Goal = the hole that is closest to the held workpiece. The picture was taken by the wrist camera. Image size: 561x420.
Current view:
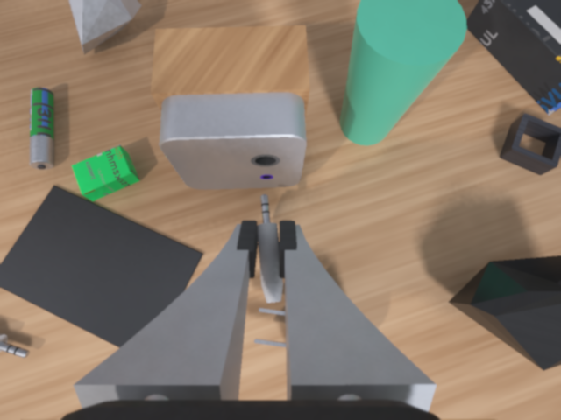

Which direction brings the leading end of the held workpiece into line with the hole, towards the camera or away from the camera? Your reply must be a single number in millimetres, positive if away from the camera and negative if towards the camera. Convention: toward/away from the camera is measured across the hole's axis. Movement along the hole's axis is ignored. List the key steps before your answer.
Tip at [264, 195], hole at [266, 176]
Gap along the axis ≈ 8.0 mm
Pushed straight in, it lands at [263, 178]
Its miss has a component of 1.5 px away from the camera
Scale that way ≈ 0.81 px/mm
Offset = 1.5 / 0.81 = 1.9 mm
So: -1.9
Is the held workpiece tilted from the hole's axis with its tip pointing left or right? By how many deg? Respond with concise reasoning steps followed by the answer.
Tip at [264, 195]
30 mm back along its center line: [270, 261]
If it were straight, that would be at [265, 261]
The difference has a component of 4.4 px right
At about 2.35 px/mm, that's 4.4 / 2.35 = 1.9 mm
Its rear end leans asin(1.9 / 30) = 4° that way, so its tip points left
So: Left, 4°
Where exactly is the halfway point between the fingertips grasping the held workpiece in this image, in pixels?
[268, 233]
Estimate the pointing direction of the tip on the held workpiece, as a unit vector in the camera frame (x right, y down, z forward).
[-0.10, -0.96, 0.27]
